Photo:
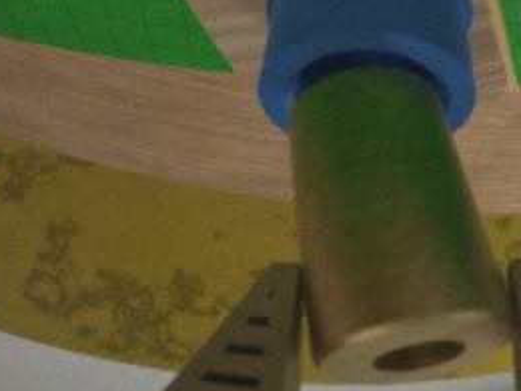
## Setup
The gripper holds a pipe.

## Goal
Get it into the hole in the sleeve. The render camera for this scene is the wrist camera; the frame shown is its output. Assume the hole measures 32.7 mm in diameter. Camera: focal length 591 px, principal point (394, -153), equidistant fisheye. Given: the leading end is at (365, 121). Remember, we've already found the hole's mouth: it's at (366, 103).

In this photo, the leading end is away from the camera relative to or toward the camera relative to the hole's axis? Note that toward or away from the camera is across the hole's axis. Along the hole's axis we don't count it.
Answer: toward
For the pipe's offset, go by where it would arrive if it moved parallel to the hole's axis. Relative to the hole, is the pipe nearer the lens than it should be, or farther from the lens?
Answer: Nearer
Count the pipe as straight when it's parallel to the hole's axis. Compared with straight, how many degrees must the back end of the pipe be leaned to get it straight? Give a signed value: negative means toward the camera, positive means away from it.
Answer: +7°
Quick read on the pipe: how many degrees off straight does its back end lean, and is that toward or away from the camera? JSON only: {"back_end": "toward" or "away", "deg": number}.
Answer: {"back_end": "toward", "deg": 7}
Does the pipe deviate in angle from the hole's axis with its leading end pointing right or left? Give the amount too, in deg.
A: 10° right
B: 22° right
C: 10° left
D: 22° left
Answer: C
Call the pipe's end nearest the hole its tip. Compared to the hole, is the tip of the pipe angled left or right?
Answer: Left.
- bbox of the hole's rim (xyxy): [292, 56, 440, 141]
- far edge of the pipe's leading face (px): (365, 165)
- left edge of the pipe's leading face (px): (288, 126)
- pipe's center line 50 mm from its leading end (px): (415, 342)
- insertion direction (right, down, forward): [-0.01, -0.49, 0.87]
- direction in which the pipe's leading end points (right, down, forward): [-0.18, -0.38, 0.91]
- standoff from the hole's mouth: 7 mm
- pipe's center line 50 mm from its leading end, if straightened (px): (359, 355)
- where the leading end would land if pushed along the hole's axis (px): (366, 95)
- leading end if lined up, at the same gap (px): (365, 128)
